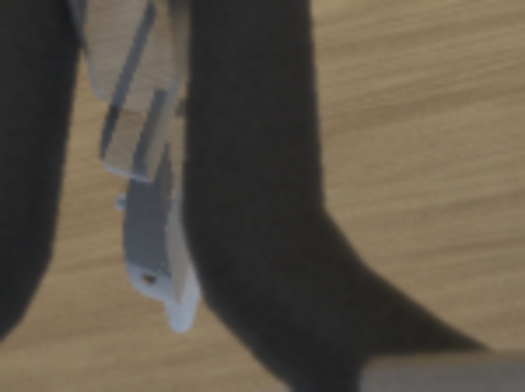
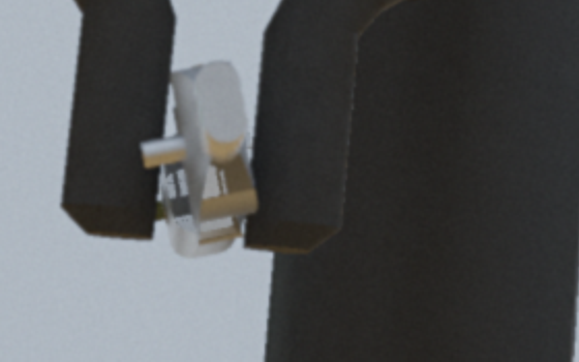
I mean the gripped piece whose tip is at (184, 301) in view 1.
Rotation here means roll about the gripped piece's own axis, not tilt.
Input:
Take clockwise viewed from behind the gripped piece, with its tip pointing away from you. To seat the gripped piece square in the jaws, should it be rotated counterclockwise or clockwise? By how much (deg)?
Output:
Counterclockwise, 16 degrees
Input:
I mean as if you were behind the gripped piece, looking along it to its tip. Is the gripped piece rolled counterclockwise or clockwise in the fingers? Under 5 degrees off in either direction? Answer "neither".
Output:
Clockwise
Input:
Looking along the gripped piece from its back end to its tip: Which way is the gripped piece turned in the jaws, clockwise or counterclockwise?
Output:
Clockwise
